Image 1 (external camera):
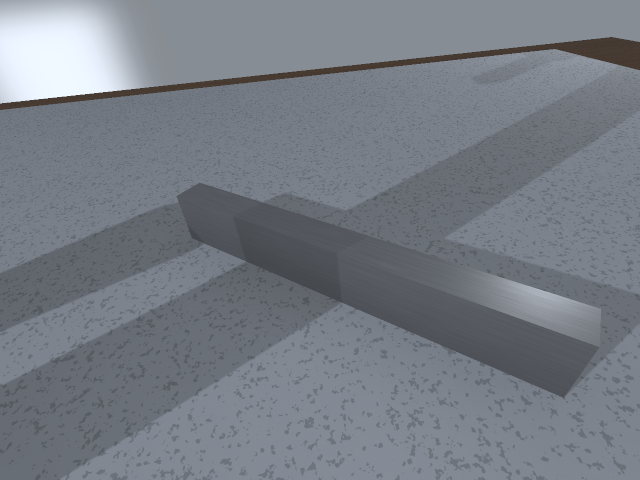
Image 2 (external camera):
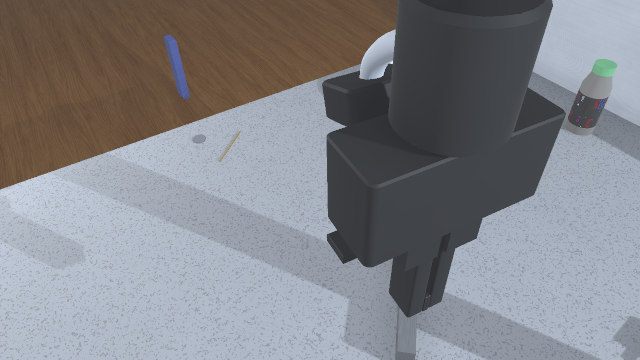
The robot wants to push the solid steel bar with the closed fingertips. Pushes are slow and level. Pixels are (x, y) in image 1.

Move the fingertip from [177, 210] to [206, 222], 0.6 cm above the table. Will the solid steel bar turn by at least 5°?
No.
